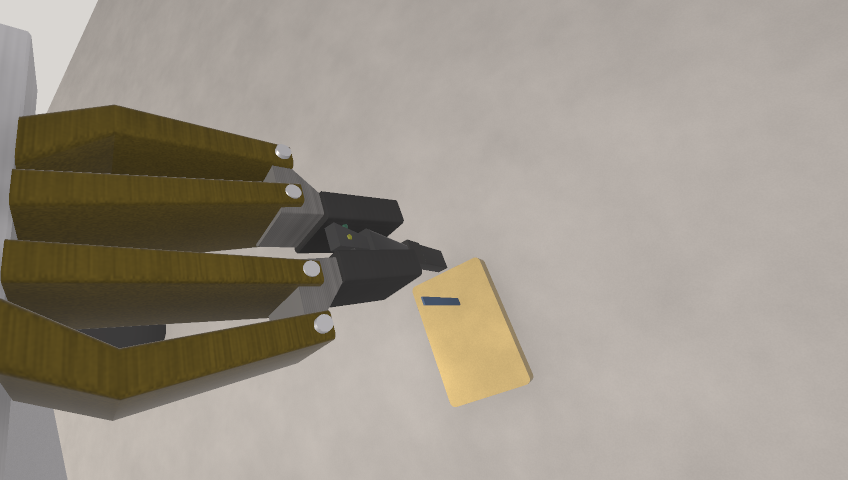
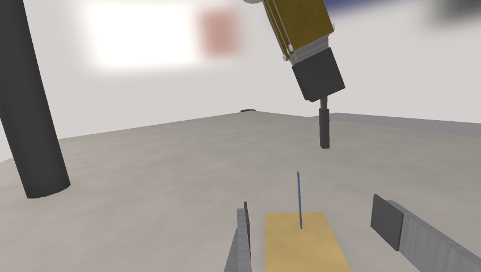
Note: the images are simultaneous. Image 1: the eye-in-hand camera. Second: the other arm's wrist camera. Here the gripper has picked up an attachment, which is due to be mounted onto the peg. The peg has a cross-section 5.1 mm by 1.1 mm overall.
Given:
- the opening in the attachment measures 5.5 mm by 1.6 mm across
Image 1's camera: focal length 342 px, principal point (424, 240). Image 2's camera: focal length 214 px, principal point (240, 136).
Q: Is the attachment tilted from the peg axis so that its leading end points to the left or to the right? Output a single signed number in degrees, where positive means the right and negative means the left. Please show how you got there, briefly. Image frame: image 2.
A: Leading end at (324, 147)
30 mm back along its center line: (323, 112)
If it were straight, that would be at (323, 112)
The difference has a component of 0.1 px to the right
At about 1.29 px/mm, that's 0.1 / 1.29 = 0.1 mm
Its rear end leans asin(0.1 / 30) = 0° that way
=> 0
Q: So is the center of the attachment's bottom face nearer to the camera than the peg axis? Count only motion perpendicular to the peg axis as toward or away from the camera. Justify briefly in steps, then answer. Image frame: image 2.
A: Image 2: leading end at (324, 147), peg at (298, 172)
Image 1: leading end at (439, 261), peg at (423, 301)
Let g be the gap along the axis, d the offset away from image 2's camera, and s the offset to the right in image 2
s ≈ 22.4 mm
In image 2 it looks 21.5 mm out along the axis: 0.92 g + 0.39 d - 0.02 s = 21.5
In image 1 it looks -19.8 mm across the axis (down is positive): -0.98 d - 0.22 s = -19.8
Solving: g = 17.4 mm, d = 15.2 mm
=> no
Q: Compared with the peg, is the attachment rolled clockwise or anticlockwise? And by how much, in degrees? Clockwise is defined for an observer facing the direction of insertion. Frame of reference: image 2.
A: 0°
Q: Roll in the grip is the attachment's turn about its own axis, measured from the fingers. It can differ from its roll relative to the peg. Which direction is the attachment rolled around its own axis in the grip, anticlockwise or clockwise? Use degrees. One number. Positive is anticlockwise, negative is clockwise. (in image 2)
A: 0
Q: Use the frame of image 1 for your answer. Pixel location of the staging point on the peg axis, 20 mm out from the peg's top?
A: (404, 300)
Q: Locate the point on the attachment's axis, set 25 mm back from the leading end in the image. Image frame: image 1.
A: (415, 255)
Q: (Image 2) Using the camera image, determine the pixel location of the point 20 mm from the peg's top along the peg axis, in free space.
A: (296, 150)
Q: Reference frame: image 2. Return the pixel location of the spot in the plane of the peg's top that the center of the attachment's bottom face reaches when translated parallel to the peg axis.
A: (325, 166)
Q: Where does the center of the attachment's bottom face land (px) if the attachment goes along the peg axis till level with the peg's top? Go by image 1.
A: (453, 265)
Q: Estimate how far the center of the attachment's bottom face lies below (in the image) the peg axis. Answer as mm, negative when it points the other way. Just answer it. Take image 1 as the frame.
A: -21.8
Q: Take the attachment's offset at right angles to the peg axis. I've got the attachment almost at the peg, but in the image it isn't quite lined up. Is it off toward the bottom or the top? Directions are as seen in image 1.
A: top
